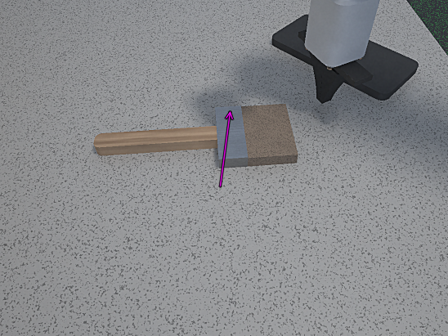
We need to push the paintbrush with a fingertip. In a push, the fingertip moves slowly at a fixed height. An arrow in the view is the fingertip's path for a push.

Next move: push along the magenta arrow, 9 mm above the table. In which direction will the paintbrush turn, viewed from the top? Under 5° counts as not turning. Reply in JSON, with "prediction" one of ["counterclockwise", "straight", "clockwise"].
{"prediction": "counterclockwise"}
